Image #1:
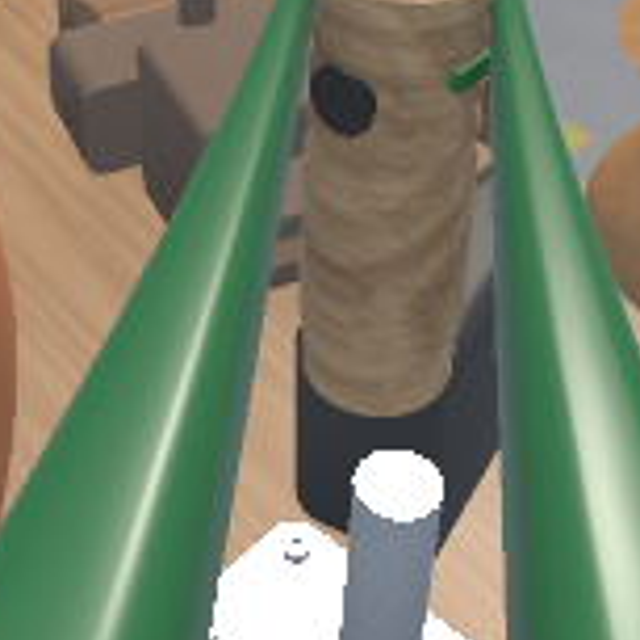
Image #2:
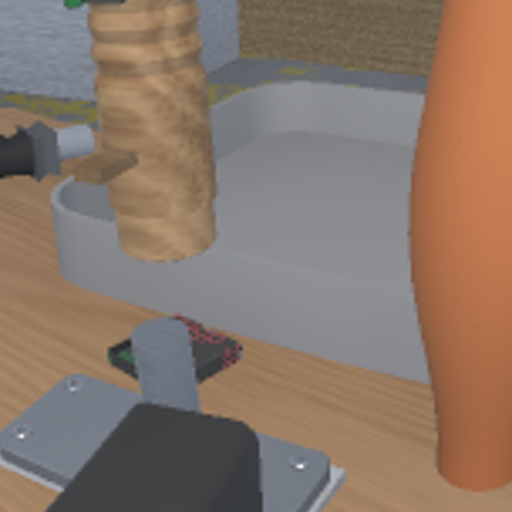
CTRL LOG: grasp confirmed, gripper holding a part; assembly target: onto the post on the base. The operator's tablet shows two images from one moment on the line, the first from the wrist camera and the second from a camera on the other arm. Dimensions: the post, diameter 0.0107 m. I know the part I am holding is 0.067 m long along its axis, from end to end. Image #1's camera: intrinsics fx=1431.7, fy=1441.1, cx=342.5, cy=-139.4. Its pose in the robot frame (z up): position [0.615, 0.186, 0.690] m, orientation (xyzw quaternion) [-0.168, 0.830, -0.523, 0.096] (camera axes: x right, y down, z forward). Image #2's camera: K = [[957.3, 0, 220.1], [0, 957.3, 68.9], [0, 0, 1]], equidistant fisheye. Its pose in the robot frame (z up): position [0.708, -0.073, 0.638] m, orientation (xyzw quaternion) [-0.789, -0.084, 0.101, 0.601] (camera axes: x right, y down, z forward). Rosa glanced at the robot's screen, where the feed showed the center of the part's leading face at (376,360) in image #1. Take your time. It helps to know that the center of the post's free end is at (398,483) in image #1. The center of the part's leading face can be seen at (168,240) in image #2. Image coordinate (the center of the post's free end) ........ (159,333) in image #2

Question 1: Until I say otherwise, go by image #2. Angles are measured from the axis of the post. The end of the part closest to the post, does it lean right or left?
It leans left.
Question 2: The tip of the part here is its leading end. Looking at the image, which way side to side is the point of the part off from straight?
Left
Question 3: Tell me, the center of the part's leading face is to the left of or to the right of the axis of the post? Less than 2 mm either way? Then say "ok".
right
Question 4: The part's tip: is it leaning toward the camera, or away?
toward
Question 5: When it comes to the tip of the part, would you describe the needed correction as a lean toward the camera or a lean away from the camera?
Away
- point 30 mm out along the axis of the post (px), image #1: (422,277)
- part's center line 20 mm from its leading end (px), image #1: (386,221)
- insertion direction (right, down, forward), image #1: [-0.07, 0.93, 0.37]
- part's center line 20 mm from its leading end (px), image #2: (156,132)
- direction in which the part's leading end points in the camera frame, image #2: [0.08, 0.96, 0.27]
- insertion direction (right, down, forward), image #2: [0.11, 0.94, 0.33]
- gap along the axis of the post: 18.7 mm
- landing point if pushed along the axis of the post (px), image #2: (181,328)
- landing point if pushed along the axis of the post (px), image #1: (363,486)
